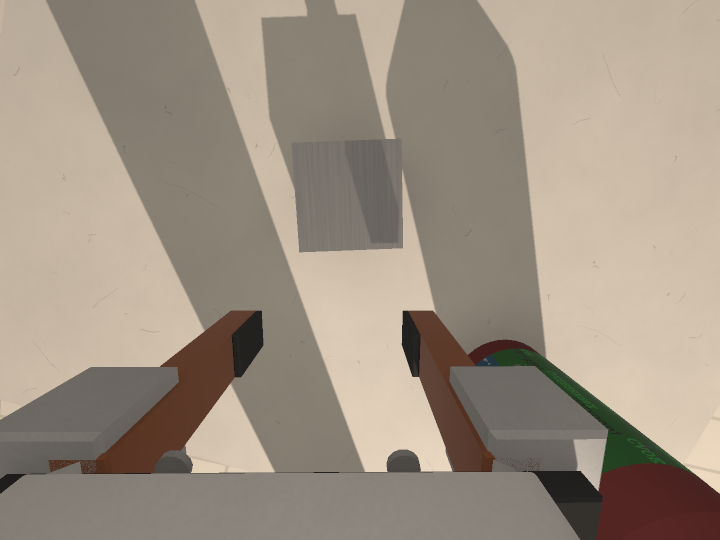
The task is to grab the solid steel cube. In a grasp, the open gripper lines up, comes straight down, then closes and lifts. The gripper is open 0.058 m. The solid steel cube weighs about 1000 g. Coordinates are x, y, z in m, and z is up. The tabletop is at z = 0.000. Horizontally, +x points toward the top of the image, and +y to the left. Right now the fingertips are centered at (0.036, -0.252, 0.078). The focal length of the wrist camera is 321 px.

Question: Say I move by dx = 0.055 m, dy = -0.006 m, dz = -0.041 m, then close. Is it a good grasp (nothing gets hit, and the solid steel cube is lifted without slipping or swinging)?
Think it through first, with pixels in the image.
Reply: Open fingertips: (291, 198) and (404, 198)
Their height above the table: 0.036 m
Way in: clear.
The fingers overlap it by 0.014 m from their tips.
Width at the pads: 0.050 m
Once gripped, the pads press on it head-on.
Weight: about 1000 g
Center of mass: (350, 199), 0.000 m horizontally from the middle of where it's gripped
The pads can hold that.
Answer: Yes
